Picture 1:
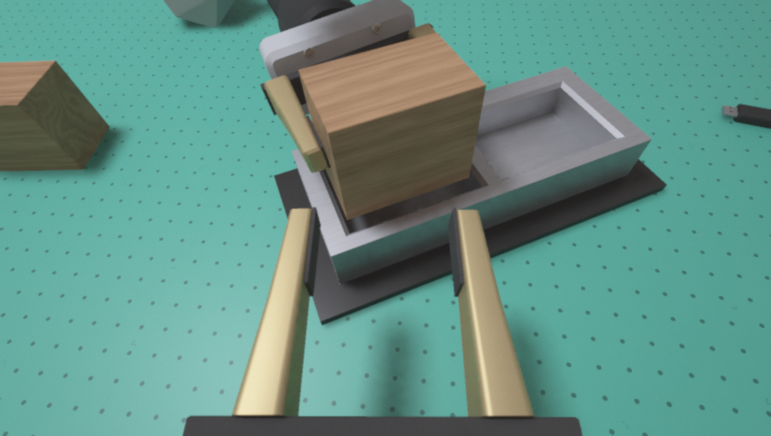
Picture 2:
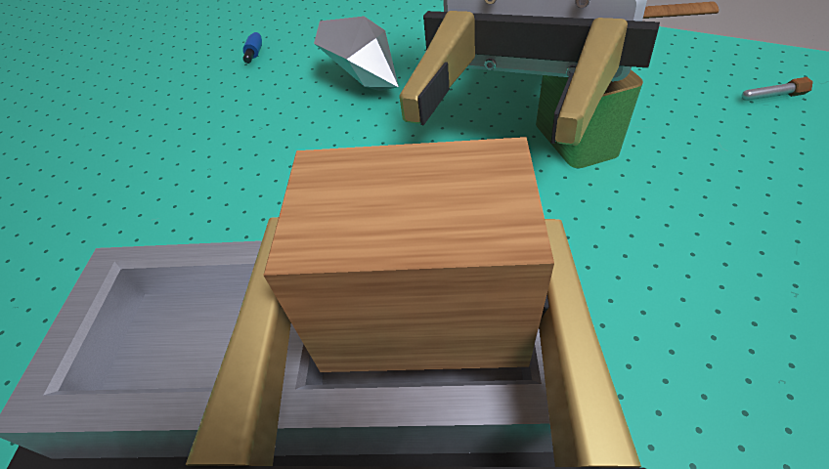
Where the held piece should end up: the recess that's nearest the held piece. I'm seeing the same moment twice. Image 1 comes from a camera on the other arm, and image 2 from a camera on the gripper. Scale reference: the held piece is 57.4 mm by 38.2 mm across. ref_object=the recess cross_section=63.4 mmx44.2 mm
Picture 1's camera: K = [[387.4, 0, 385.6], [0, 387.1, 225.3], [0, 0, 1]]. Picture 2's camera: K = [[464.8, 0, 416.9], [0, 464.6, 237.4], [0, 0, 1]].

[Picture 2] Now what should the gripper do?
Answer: It's lined up and straight, so push it straight in.

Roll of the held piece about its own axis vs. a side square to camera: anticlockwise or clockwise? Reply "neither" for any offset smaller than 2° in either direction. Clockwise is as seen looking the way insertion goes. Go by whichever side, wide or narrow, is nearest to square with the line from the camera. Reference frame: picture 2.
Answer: clockwise
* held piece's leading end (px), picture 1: (393, 168)
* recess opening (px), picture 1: (398, 172)
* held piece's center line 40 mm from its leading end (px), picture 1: (389, 95)
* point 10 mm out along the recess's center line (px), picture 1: (397, 156)
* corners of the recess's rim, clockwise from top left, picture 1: (319, 161), (438, 123), (482, 183), (349, 231)
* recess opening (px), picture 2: (416, 310)
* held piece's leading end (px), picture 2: (423, 309)
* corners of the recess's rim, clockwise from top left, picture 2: (324, 257), (512, 249), (532, 376), (303, 382)
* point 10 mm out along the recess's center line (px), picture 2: (414, 292)
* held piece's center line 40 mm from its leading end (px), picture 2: (410, 221)
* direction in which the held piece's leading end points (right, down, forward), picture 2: [0.08, 0.63, 0.77]
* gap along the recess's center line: 2 mm
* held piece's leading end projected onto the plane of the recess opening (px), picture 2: (423, 312)
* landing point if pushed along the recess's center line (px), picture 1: (393, 171)
